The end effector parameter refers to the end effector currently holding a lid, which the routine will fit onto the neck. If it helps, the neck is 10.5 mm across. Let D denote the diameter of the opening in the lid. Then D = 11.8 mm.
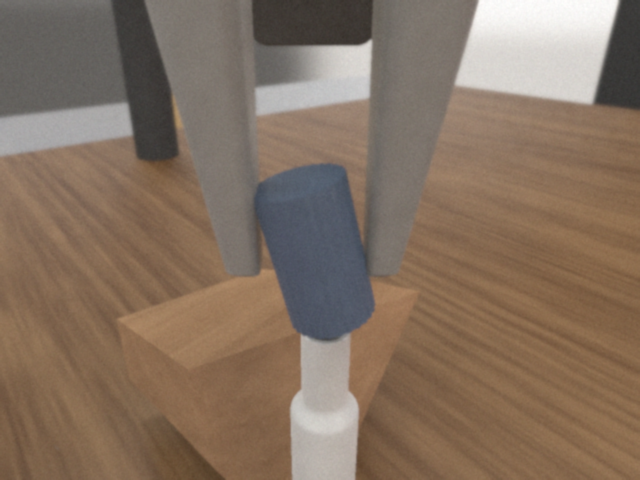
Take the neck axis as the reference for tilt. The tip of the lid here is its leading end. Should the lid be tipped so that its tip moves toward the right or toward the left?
Its tip should move toward the left.

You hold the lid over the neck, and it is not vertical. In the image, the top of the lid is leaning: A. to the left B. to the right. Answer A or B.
A

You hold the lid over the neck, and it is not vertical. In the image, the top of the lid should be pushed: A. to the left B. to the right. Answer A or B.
B

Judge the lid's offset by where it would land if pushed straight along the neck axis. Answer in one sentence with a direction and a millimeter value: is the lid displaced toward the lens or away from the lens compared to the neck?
It is displaced 3.5 mm toward the lens.

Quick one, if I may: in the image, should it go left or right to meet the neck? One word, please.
left
